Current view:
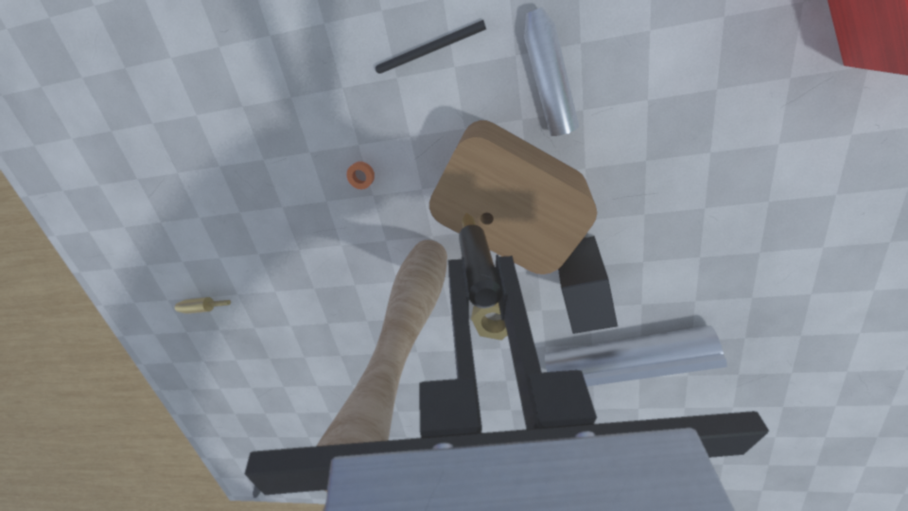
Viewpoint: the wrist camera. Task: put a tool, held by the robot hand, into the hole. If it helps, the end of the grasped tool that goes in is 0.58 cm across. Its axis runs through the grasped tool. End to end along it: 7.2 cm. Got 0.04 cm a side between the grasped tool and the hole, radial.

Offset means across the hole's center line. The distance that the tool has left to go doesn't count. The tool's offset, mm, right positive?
-10.3 mm
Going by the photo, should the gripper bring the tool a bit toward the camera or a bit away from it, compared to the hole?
A bit away from the camera, 2.3 mm.
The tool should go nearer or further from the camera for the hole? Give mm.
Further, 2.3 mm.
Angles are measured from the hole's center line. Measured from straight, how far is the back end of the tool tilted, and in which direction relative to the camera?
3°, toward the camera
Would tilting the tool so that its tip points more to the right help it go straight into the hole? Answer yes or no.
yes
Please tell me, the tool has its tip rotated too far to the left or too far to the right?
Too far to the left.
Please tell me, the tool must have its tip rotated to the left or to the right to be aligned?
To the right.
